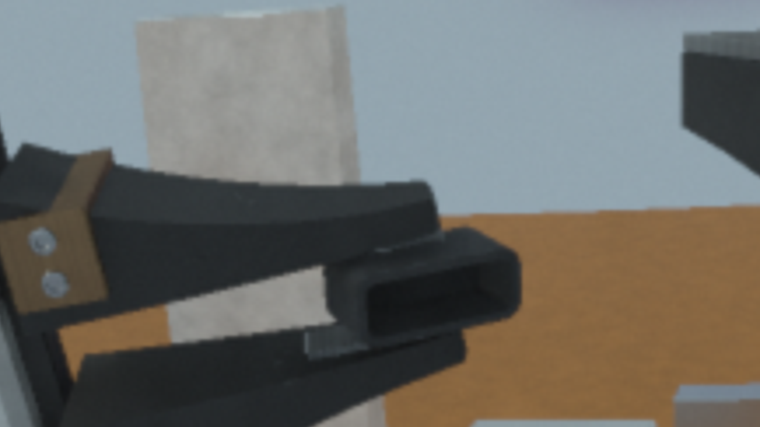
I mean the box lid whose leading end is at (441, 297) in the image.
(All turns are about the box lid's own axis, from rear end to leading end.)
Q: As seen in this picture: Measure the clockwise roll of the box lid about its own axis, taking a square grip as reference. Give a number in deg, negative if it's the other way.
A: 9
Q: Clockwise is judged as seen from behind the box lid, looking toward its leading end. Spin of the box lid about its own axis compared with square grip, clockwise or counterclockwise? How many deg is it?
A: 9° counterclockwise
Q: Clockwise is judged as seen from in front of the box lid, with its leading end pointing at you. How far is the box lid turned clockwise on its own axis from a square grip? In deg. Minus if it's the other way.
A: 9
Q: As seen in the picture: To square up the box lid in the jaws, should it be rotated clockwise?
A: No
